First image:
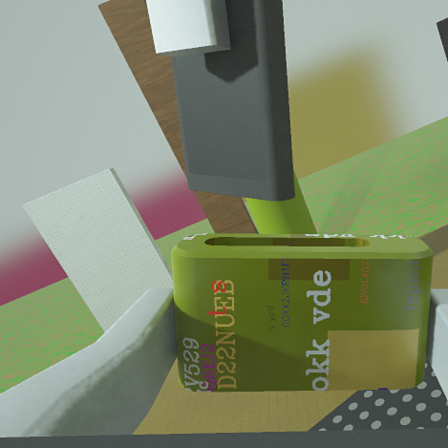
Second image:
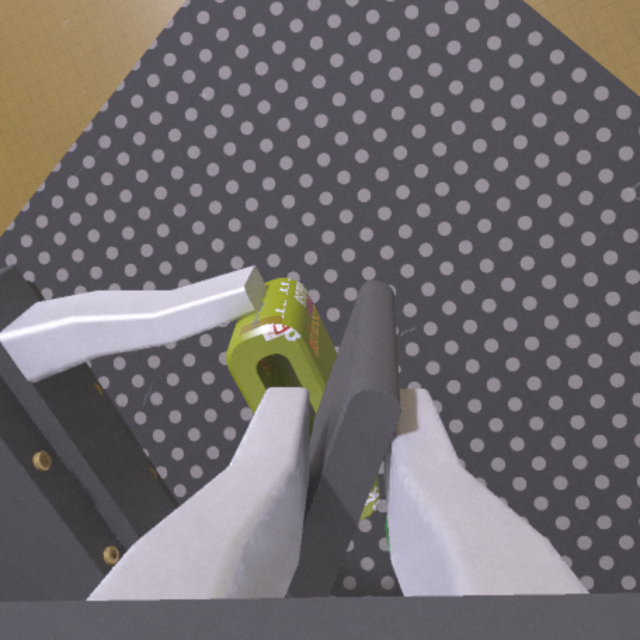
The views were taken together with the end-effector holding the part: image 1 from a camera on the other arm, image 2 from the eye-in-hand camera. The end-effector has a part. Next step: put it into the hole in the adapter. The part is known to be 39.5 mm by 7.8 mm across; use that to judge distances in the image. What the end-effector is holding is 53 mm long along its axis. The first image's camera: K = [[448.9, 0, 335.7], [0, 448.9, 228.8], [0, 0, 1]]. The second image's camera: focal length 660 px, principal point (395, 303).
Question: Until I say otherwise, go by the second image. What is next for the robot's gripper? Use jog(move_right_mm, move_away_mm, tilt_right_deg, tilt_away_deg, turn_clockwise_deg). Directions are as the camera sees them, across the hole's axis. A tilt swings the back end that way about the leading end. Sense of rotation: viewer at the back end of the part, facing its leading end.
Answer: jog(-11.8, 21.6, 4, 2, -41)

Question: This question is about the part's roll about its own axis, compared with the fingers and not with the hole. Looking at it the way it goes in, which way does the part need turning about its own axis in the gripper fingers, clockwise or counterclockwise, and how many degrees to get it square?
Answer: 17.2° counterclockwise

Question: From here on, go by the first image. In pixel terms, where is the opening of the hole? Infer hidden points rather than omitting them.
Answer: (288, 241)

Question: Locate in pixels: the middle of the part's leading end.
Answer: (238, 192)

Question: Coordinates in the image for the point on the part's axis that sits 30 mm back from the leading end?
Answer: (226, 80)

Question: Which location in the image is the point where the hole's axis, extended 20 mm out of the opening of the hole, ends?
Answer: (288, 159)

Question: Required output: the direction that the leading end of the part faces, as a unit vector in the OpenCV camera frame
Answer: [0.04, 0.96, 0.27]

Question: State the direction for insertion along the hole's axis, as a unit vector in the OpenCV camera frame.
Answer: [-0.03, 0.97, 0.22]

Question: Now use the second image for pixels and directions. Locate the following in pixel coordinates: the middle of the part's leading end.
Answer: (353, 360)

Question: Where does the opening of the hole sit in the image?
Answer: (302, 422)

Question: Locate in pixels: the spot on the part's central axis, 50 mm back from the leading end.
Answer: (339, 492)

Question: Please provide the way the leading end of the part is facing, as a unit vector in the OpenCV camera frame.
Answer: [-0.02, -0.32, 0.95]

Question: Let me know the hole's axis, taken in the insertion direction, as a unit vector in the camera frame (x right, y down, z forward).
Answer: [-0.09, -0.36, 0.93]

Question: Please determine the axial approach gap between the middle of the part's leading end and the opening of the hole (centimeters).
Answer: 0.9 cm

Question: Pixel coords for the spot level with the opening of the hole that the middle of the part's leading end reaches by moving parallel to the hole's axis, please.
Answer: (351, 344)

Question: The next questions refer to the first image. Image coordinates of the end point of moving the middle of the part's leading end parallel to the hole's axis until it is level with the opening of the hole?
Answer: (238, 224)

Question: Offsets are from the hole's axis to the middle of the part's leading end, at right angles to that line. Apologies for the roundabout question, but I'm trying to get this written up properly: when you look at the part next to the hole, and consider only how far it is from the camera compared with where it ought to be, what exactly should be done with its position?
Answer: Move it closer to the camera
